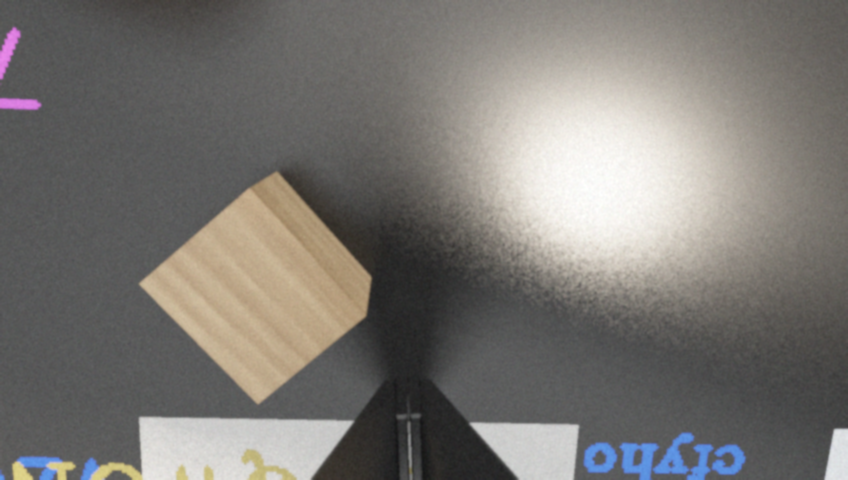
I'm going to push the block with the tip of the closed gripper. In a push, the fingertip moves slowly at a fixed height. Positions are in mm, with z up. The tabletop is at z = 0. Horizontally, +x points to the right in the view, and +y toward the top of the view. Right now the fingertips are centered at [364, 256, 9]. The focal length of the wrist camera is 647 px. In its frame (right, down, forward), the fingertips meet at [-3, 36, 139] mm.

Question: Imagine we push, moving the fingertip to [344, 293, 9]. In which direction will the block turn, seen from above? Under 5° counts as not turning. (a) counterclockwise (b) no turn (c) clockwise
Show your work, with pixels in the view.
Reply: The push goes from [408, 406] to [308, 238].
In the view, it goes mostly up.
The center of mass is at [268, 280]. Projected to the push's height, it's at [272, 274].
The push's line passes right of the center of mass.
Pushing up, right of the center of mass, turns it counterclockwise.
Answer: a
